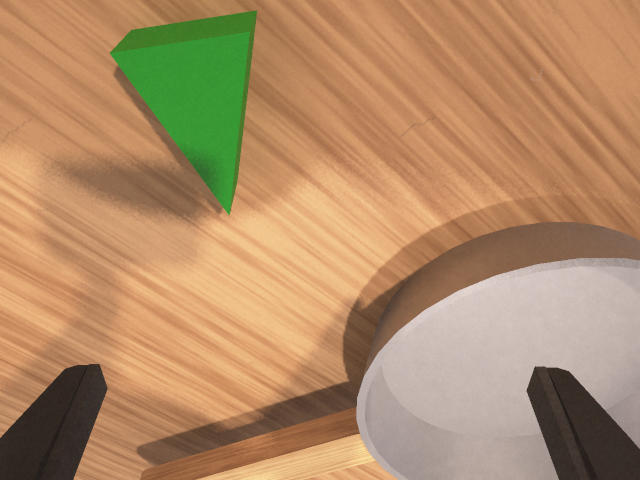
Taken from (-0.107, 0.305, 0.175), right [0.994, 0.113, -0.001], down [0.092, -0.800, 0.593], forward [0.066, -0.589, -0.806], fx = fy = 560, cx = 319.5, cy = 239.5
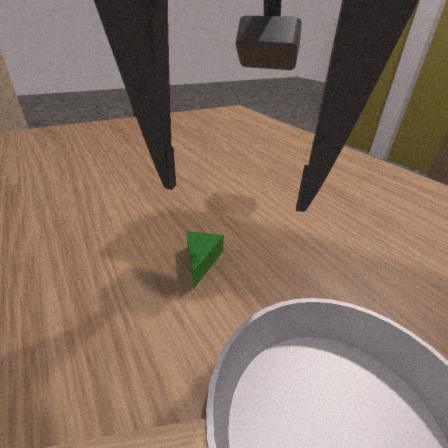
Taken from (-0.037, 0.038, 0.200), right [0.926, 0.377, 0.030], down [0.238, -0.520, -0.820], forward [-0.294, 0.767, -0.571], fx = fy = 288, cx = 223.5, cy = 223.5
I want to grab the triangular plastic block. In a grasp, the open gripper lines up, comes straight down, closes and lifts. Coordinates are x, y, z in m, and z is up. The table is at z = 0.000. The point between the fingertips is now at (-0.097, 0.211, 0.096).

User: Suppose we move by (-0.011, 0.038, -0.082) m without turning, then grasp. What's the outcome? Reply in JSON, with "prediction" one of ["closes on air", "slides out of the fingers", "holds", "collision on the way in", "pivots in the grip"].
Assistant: {"prediction": "collision on the way in"}

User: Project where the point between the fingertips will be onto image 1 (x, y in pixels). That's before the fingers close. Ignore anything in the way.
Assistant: (294, 66)
